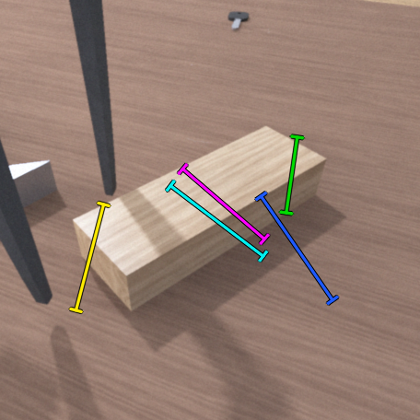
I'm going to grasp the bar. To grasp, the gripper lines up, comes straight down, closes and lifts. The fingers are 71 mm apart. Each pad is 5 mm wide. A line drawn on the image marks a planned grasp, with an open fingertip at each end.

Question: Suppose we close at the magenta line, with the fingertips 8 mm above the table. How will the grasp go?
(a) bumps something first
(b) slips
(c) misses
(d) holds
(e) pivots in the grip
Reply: d
